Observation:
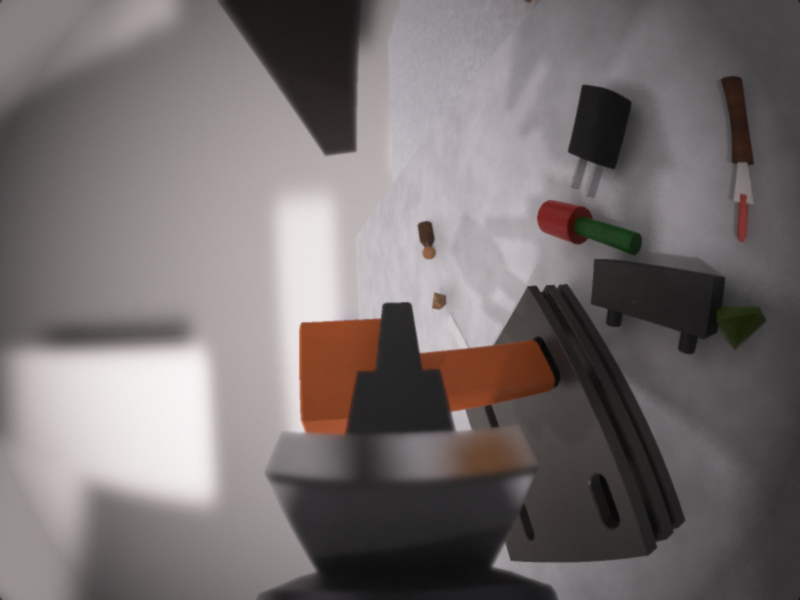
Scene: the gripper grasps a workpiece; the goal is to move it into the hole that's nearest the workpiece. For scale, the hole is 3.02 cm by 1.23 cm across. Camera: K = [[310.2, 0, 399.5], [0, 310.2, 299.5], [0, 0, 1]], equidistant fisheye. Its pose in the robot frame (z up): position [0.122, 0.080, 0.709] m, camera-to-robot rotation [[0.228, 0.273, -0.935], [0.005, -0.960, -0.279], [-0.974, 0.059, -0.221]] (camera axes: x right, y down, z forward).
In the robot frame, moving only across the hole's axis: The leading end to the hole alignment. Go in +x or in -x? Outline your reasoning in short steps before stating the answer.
Move down in the image ≈ -1.3 mm, along [0.54, -0.84, 0.00]
Move away from the camera ≈ 3.1 mm, along [-0.84, -0.54, 0.00]
x: -1.3 × 0.54 + 3.1 × -0.84 = -3.3 mm
Answer: -x

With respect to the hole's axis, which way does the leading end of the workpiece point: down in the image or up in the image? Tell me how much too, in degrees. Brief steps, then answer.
Leading end at [541, 364]
50 mm back along its center line: [455, 379]
If it were straight, that would be at [454, 380]
The difference has a component of 1.3 px up in the image
At about 2.17 px/mm, that's 1.3 / 2.17 = 0.6 mm
Its back end leans asin(0.6 / 50) = 1° that way, so its leading end points down in the image
Answer: Down, 1 deg

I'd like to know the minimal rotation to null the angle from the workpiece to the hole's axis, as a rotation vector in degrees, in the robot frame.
[1, -1, 0]

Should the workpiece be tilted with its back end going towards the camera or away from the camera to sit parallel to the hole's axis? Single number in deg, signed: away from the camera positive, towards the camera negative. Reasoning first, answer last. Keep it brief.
If it were straight, the workpiece would be seen about 53° from end-on
It's seen about 51° from end-on
Its back end leans 53 - 51 = 2° towards the camera, so its leading end points away from the camera
Answer: +2

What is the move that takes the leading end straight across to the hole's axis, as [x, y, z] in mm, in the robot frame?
[-3.3, -0.5, 0.0]

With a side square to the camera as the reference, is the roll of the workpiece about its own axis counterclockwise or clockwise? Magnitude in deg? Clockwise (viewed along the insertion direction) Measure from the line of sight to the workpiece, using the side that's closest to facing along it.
Counterclockwise, 27 deg

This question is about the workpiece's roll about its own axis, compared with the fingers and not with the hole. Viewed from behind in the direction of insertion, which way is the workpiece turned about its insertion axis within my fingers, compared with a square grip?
Clockwise

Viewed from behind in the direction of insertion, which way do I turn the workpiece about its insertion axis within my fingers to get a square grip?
Anticlockwise

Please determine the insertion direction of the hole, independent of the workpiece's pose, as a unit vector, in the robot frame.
[0.00, 0.00, -1.00]

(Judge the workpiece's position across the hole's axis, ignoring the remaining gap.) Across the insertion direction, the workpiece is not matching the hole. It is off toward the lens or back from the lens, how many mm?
Toward the lens, 3.1 mm.

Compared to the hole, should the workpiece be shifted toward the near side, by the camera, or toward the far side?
Toward the far side, 3.1 mm.
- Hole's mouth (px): [545, 361]
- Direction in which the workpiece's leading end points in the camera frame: [0.97, -0.04, 0.24]
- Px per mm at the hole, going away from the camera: 1.1
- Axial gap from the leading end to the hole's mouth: 5.2 mm
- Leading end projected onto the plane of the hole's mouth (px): [548, 363]
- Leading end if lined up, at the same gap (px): [537, 363]
